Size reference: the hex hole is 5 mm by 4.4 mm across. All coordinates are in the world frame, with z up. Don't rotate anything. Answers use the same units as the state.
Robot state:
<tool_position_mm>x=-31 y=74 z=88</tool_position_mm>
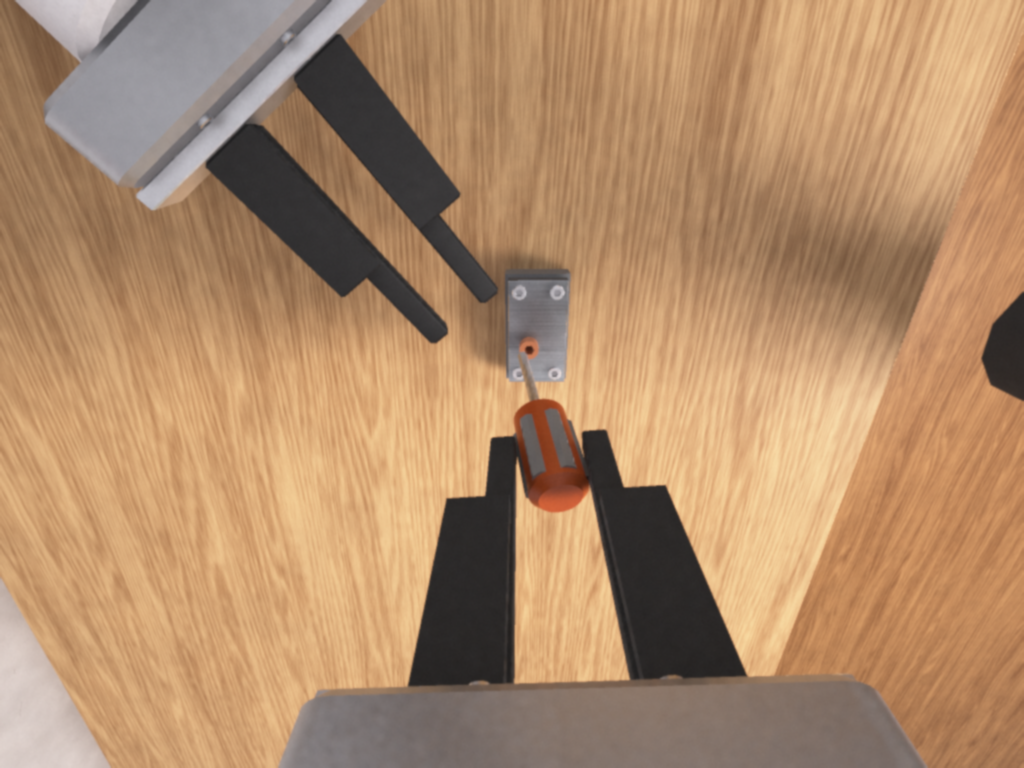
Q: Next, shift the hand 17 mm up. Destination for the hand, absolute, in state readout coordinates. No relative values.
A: x=-31 y=74 z=105
